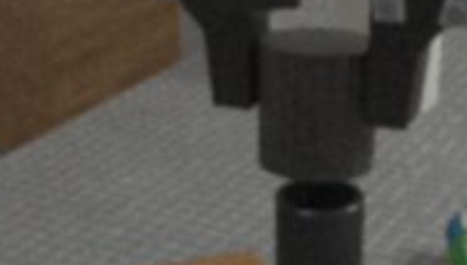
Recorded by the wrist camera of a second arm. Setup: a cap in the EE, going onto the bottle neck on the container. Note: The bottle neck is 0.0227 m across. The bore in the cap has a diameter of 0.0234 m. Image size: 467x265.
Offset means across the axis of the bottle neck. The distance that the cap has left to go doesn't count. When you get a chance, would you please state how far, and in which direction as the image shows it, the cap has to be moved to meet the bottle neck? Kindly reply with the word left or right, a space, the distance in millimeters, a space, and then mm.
right 1 mm
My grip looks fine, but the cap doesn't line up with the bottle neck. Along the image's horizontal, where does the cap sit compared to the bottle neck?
To the left of it.
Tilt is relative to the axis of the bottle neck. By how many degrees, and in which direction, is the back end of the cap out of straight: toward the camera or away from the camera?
5°, away from the camera
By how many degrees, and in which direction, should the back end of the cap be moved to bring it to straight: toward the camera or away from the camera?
5°, toward the camera
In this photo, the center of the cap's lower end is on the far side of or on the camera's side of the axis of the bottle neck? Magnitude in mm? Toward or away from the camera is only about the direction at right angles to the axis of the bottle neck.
0 mm
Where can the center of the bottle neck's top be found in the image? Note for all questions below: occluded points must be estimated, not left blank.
(319, 193)
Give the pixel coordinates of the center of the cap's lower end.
(315, 163)
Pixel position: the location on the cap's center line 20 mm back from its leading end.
(318, 83)
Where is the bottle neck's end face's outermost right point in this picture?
(363, 194)
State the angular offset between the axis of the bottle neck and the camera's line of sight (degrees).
65
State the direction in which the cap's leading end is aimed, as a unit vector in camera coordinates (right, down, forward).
[-0.03, 0.91, 0.42]
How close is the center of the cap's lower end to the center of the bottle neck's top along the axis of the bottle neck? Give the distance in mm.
8 mm
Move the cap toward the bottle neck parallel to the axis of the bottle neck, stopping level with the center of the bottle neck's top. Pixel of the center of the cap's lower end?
(315, 194)
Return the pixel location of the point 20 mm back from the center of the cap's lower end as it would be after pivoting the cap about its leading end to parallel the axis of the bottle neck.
(316, 85)
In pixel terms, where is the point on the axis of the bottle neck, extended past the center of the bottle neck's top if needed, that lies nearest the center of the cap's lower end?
(320, 162)
